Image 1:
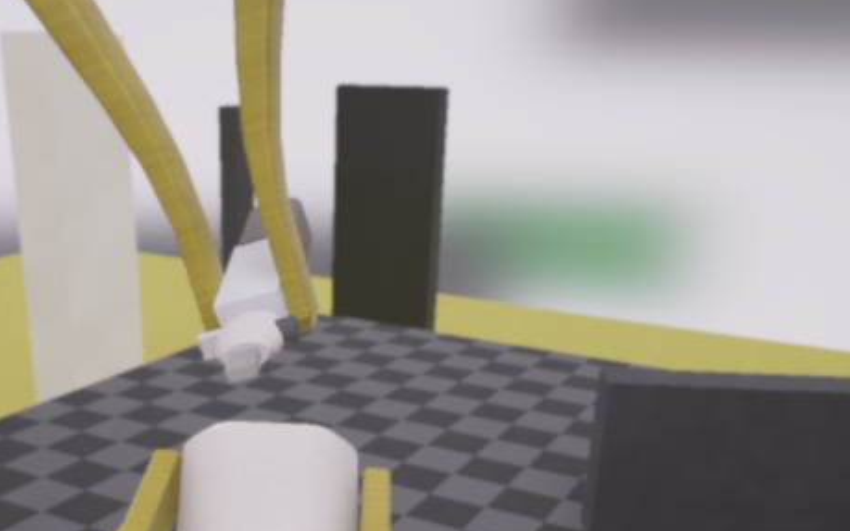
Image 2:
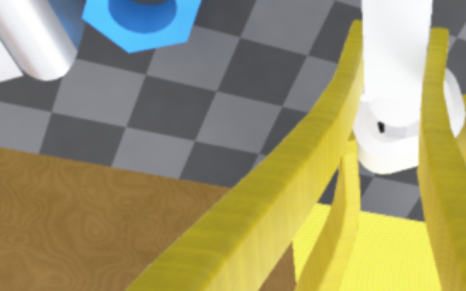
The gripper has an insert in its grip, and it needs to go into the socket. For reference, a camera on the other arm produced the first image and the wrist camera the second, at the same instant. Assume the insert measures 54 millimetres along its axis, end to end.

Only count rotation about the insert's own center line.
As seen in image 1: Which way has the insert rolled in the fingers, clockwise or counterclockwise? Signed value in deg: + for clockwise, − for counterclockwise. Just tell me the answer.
0
